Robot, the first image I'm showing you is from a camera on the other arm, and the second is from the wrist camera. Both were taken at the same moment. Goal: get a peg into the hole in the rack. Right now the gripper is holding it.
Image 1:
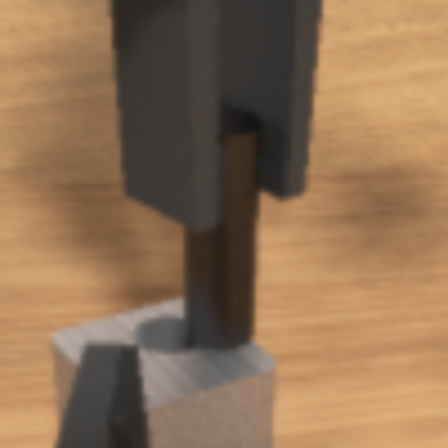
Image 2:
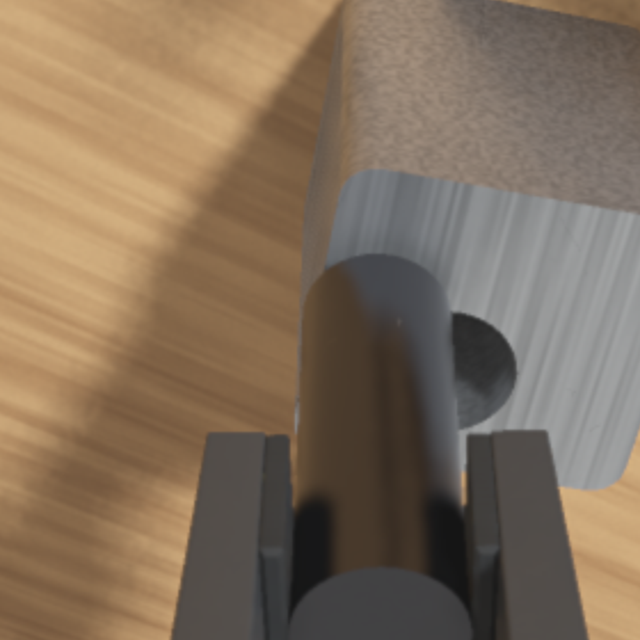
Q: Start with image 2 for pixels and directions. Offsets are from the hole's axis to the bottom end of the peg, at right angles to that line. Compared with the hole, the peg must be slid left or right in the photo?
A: Right
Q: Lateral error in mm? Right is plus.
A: -6.9 mm
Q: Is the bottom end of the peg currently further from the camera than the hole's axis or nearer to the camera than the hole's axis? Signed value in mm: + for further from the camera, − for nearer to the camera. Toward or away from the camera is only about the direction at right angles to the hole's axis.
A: -8.6
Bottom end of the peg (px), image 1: [219, 332]
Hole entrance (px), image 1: [169, 334]
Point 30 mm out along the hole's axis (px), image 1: [167, 210]
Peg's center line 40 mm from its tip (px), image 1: [221, 161]
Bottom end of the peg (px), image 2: [377, 317]
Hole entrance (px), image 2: [443, 373]
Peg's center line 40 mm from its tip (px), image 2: [379, 569]
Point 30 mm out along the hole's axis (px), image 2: [453, 553]
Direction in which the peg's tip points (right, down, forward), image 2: [-0.05, -0.66, 0.75]
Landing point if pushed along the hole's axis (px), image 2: [376, 308]
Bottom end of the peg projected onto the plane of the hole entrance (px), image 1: [219, 338]
